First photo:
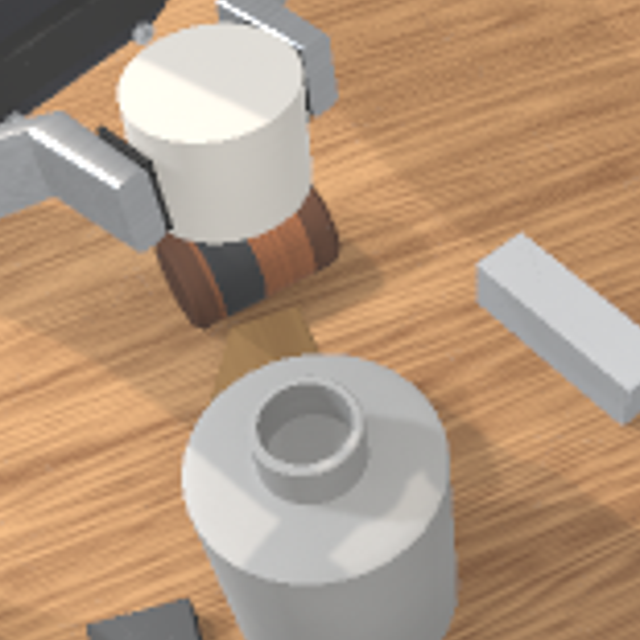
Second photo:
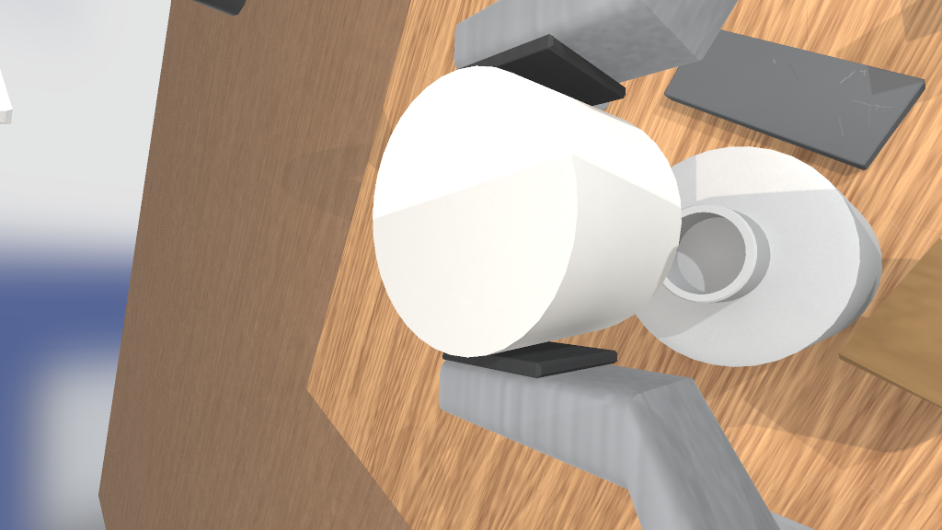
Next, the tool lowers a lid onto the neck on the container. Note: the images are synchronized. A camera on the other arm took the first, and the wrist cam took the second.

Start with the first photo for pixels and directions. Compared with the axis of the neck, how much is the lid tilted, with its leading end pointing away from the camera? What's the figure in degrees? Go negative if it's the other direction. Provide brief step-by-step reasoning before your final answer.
If it were straight, the lid would be seen about 45° from end-on
It's seen about 46° from end-on
Its rear end leans 46 - 45 = 1° further from the camera, so its leading end points nearer to the camera
So: -1
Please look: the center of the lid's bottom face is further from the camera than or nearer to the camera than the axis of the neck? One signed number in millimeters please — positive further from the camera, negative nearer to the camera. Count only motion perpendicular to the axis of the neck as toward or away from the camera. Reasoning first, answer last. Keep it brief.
The first photo: leading end at x=225, y=180, neck at x=304, y=423
The second photo: leading end at x=572, y=223, neck at x=700, y=253
Let g be the gap along the axis, d the offset away from the first photo's camera, and s the offset to the right in the first photo
s ≈ -4.2 mm
In the first photo it looks 45.7 mm out along the axis: 0.55 g + 0.83 d + 0.01 s = 45.7
In the second photo it looks 17.2 mm out along the axis: 0.32 g - 0.87 d + 0.38 s = 17.2
Solving: g = 74.4 mm, d = 5.8 mm
So: +5.8
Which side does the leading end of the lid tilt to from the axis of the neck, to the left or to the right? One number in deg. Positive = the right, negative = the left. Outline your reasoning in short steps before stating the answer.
Leading end at x=225, y=180
20 mm back along its center line: x=212, y=96
If it were straight, that would be at x=207, y=99
The difference has a component of 5.7 px to the right
At about 5.94 px/mm, that's 5.7 / 5.94 = 1.0 mm
Its rear end leans asin(1.0 / 20) = 3° that way, so its leading end points to the left
So: -3
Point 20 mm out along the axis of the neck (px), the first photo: x=292, y=372
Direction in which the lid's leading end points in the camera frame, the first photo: [-0.04, 0.61, 0.79]
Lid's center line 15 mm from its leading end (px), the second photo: x=505, y=218
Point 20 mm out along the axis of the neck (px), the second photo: x=670, y=248
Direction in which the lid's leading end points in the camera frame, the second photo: [0.70, -0.02, 0.72]
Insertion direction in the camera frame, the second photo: [0.69, 0.03, 0.72]
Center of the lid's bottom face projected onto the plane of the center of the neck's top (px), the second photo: x=729, y=251
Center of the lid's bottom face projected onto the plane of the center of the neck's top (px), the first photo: x=281, y=407
